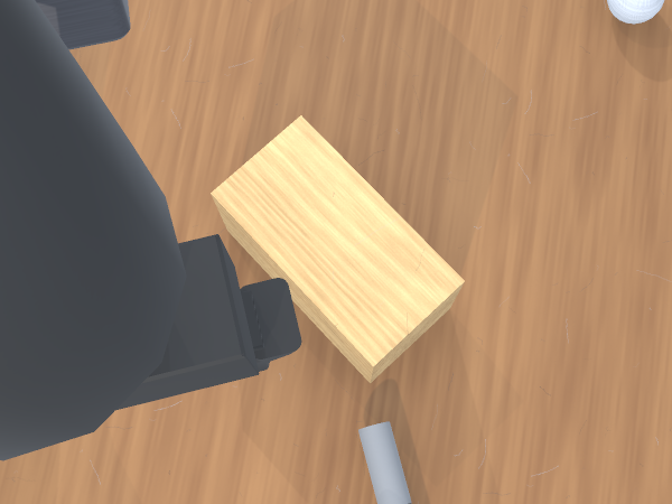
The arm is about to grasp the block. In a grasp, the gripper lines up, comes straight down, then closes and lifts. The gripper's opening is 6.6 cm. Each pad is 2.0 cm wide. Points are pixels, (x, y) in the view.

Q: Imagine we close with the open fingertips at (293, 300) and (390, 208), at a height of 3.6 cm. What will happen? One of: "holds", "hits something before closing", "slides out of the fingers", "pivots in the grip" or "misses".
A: holds
